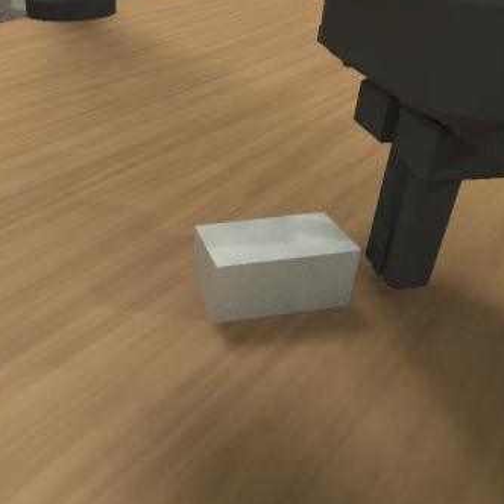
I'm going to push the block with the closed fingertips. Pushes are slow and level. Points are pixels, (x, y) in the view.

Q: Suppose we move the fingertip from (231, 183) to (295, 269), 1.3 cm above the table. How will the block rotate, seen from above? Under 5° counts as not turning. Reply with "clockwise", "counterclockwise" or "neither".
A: clockwise
